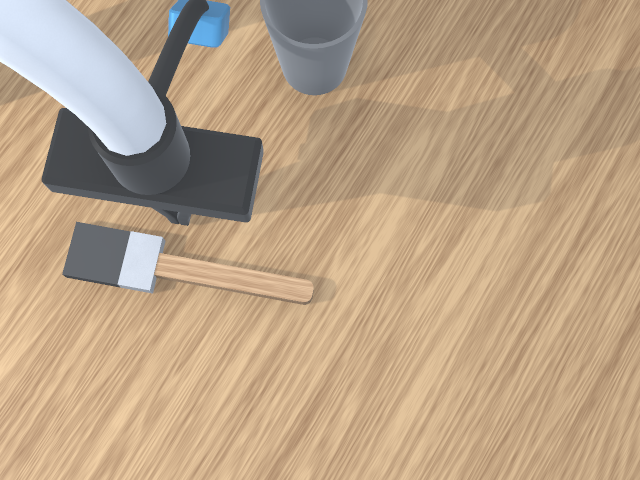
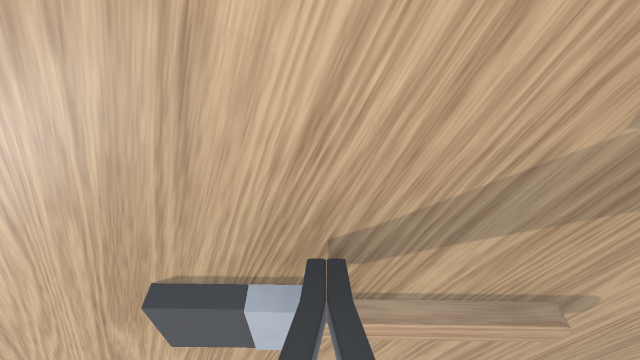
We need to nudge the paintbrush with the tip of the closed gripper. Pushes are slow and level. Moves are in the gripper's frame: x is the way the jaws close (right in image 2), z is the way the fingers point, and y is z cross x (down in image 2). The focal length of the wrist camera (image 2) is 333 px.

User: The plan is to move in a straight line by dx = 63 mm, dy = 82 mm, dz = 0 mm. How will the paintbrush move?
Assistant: It slides, and turns clockwise by about 25° (seen from above).

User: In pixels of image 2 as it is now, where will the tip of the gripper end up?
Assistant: [438, 349]

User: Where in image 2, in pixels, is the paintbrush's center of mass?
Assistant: [319, 319]
